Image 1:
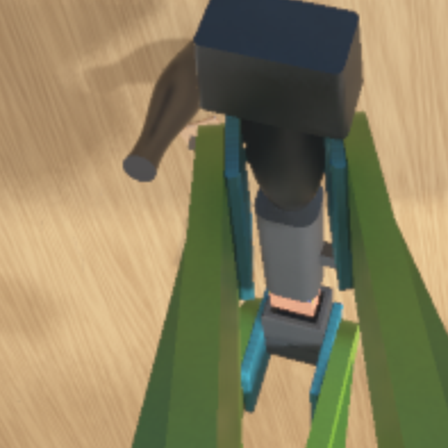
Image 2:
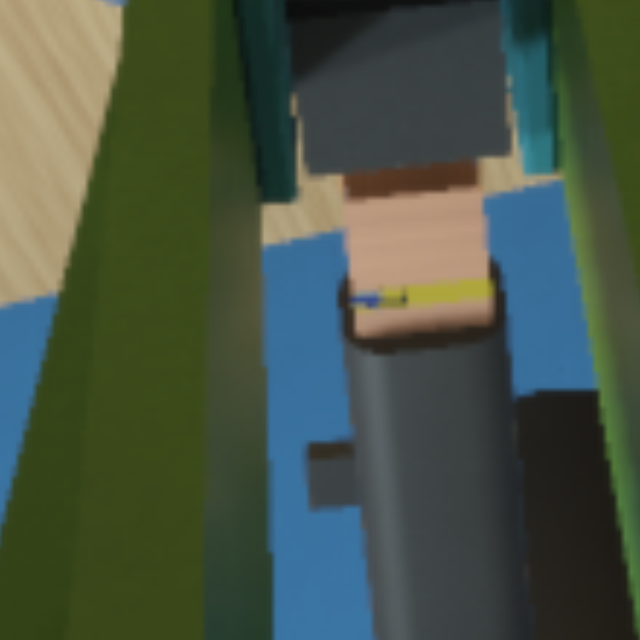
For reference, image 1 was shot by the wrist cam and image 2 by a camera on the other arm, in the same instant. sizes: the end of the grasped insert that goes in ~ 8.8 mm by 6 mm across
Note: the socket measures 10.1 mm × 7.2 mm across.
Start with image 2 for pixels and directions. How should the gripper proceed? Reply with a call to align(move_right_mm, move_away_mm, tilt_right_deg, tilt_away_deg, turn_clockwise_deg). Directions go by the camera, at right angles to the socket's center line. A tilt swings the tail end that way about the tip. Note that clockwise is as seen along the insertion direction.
align(0.0, 0.4, 0, 0, 0)
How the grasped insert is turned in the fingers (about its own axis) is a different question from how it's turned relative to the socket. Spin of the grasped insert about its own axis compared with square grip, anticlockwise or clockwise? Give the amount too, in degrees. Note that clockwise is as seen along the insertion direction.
20° clockwise
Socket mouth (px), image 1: (297, 302)
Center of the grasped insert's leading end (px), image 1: (296, 297)
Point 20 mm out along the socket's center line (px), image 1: (294, 262)
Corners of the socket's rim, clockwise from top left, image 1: (278, 280), (325, 291), (316, 324), (269, 312)
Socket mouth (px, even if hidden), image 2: (404, 120)
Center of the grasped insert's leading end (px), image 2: (409, 165)
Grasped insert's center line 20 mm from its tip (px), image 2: (431, 403)
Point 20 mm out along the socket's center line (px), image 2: (428, 362)
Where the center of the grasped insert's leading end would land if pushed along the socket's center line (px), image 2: (405, 124)
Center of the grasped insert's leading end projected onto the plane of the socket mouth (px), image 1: (296, 303)
